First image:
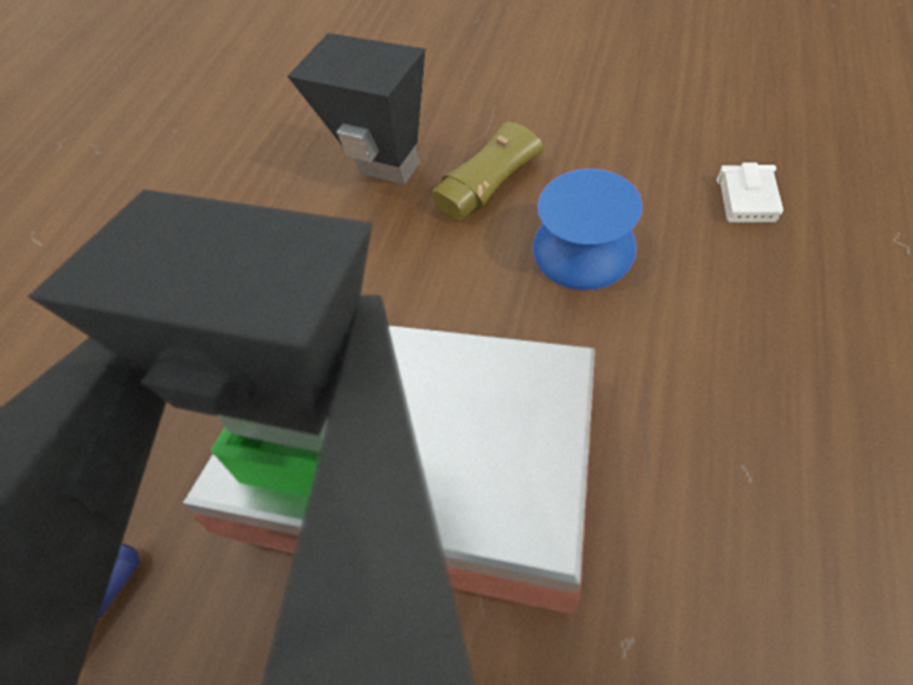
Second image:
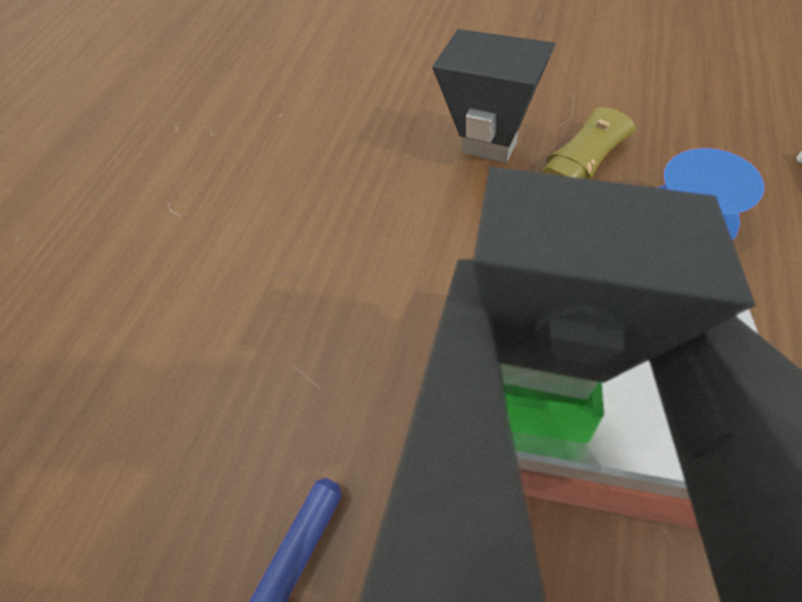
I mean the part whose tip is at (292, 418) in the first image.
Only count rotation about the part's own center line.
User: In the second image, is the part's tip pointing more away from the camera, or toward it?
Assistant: away
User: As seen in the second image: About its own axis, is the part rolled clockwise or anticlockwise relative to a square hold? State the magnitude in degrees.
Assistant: clockwise, 13°
